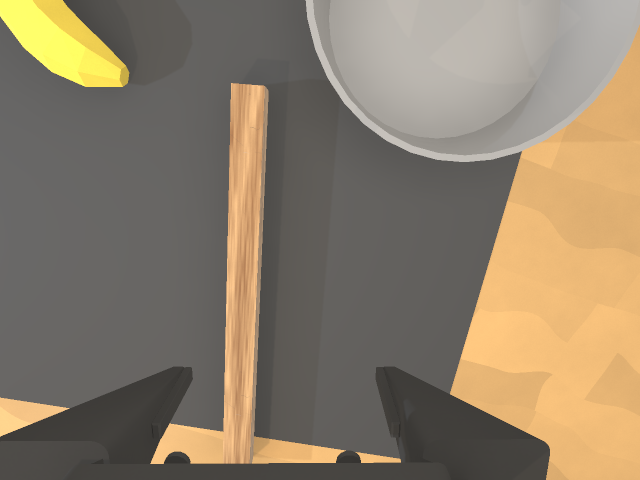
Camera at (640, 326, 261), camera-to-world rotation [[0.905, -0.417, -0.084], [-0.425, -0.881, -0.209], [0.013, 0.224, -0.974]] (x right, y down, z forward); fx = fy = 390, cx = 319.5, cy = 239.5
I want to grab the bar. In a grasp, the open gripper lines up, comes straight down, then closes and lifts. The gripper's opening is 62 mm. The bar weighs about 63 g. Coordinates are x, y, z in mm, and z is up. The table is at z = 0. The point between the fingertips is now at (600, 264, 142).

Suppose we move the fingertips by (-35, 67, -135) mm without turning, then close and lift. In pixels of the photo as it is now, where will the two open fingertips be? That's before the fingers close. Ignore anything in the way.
(157, 194) and (253, 195)

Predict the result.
A finger hits the bar on the way in.
